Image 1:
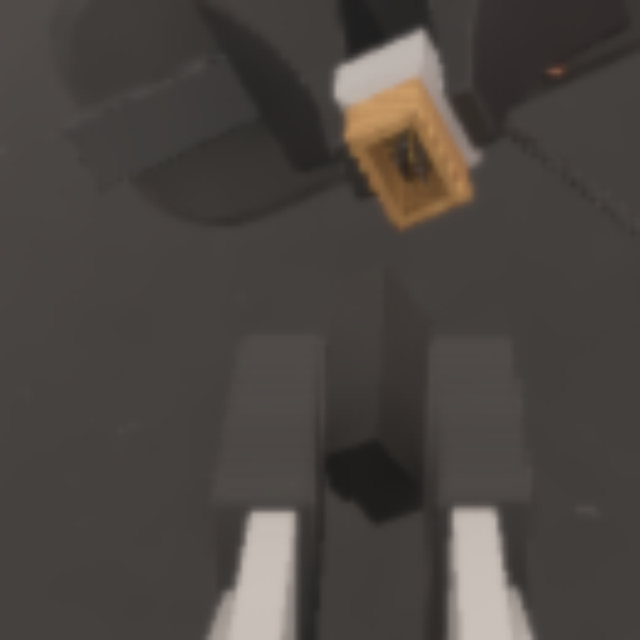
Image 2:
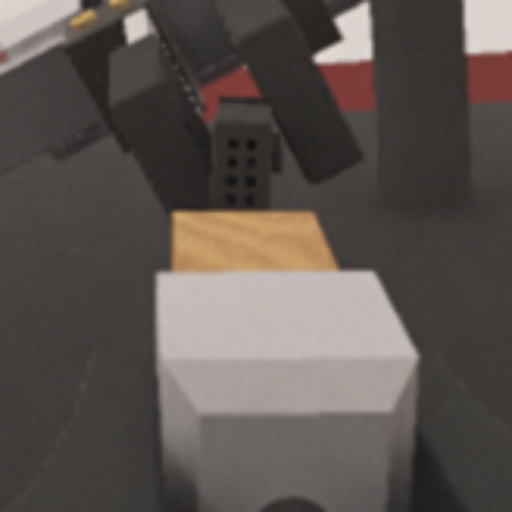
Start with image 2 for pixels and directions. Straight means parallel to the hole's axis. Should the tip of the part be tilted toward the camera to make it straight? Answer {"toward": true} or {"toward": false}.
{"toward": false}

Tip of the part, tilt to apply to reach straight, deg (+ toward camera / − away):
-14°

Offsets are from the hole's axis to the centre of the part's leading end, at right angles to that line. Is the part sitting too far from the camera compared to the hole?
Yes

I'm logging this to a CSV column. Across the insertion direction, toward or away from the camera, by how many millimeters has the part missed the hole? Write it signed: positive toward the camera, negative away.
-1.3

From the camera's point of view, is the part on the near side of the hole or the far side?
The far side.

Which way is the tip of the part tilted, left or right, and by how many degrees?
Left, 4 degrees

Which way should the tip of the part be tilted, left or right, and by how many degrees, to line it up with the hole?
Right, 4 degrees

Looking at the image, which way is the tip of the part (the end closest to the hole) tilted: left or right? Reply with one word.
left

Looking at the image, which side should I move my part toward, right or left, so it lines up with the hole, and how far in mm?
Left, 3.0 mm

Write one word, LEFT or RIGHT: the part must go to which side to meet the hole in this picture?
LEFT

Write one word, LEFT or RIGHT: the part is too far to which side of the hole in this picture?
RIGHT
